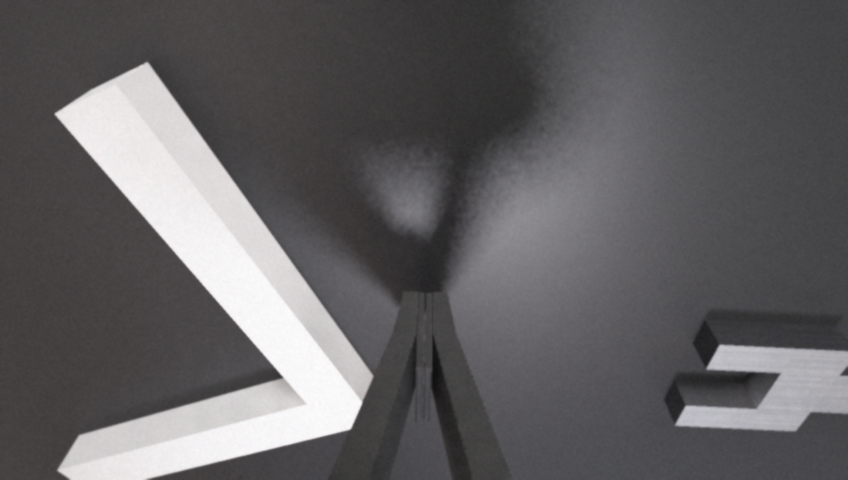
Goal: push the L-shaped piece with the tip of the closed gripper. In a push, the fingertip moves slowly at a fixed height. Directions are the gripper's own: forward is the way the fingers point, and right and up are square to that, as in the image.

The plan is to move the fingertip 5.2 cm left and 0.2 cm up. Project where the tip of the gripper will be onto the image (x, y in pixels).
[250, 309]

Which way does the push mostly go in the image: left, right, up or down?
left

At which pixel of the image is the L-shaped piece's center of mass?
[225, 363]

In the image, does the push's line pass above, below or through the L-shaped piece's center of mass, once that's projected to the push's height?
Above it

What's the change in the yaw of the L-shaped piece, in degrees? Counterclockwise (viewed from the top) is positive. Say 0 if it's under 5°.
11
